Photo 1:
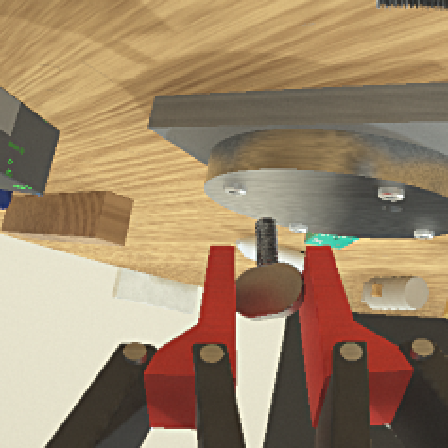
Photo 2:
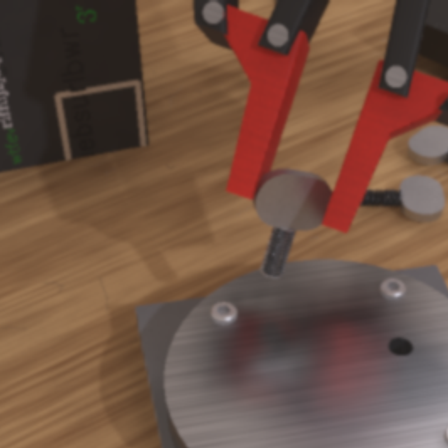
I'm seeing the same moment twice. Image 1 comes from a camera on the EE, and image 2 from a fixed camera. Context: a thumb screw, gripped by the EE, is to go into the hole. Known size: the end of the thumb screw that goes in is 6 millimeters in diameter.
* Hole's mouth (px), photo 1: [392, 208]
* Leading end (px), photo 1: [266, 222]
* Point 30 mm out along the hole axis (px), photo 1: [379, 313]
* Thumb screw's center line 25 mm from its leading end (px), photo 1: [268, 309]
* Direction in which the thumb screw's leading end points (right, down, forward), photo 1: [0.02, -0.78, 0.62]
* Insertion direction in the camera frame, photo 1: [0.18, -0.93, 0.33]
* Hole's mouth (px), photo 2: [400, 346]
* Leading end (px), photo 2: [271, 272]
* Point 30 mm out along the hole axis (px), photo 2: [418, 256]
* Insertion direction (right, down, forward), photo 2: [-0.04, 0.63, 0.78]
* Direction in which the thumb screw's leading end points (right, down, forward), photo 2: [-0.28, 0.79, 0.55]
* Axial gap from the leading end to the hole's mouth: 11 mm
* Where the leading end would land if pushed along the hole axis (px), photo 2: [269, 302]
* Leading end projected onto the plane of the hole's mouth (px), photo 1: [272, 184]

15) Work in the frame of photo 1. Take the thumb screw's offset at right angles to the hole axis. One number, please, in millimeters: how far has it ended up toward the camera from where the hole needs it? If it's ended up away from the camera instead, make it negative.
+11 mm

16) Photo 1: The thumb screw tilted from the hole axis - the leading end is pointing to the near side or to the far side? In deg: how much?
Far side, 18°

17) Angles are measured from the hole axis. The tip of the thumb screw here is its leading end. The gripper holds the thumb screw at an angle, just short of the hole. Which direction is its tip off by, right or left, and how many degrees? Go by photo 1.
Left, 12 degrees

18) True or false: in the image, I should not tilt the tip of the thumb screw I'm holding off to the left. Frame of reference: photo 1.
True

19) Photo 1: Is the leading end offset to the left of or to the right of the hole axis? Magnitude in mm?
Left, 34 mm

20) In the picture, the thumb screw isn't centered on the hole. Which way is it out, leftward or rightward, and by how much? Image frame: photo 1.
Leftward, 34 mm

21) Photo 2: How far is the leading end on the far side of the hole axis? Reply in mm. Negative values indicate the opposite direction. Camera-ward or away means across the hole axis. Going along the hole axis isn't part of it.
10

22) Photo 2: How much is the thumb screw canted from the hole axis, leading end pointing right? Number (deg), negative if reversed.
-12

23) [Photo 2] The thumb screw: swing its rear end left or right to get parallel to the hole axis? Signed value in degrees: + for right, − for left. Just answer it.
-12
